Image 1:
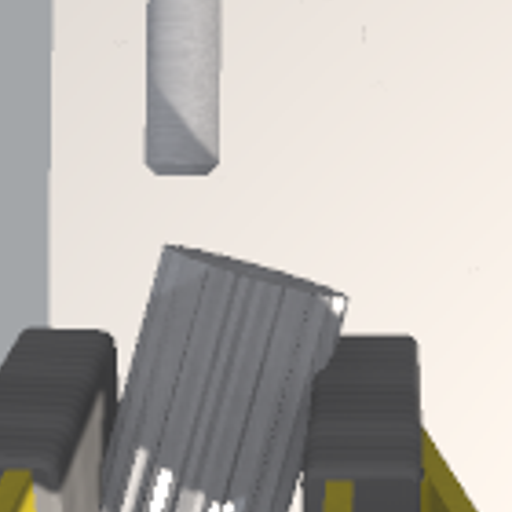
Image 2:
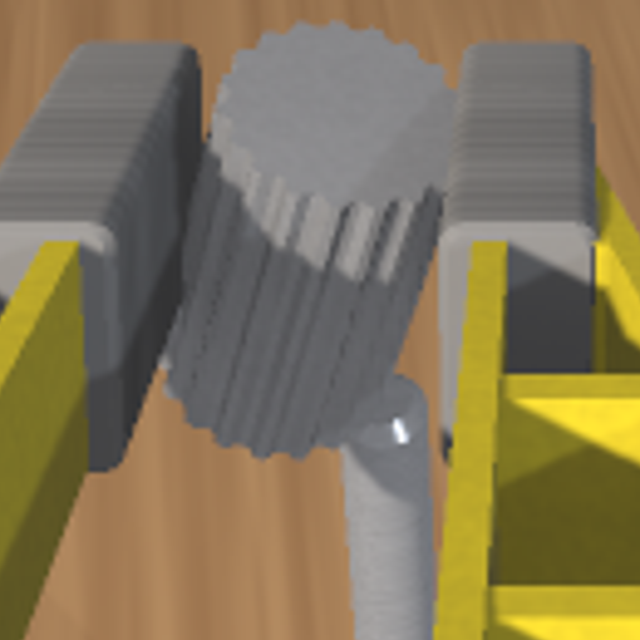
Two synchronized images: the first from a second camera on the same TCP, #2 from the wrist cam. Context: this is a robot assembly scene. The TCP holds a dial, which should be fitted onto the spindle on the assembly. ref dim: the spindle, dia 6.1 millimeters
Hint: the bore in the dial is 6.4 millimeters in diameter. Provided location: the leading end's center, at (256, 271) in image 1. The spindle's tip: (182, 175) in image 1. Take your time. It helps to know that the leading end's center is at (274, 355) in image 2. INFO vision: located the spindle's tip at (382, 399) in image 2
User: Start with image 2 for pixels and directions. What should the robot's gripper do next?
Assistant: Swing the dial's tail end 15° to the left and 3° away from the viewer, pivoting on its leading end. Shift the dial 6.8 mm to the right and 1.7 mm away from the viewer. Then guide it straight on.
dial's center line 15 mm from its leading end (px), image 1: (206, 450)
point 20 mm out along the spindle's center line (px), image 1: (182, 419)
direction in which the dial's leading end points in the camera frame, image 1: [0.27, -0.95, 0.13]
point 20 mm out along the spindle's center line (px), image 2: (368, 176)
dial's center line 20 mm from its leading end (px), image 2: (341, 129)
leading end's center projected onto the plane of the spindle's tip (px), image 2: (282, 435)
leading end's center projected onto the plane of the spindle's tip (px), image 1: (257, 176)
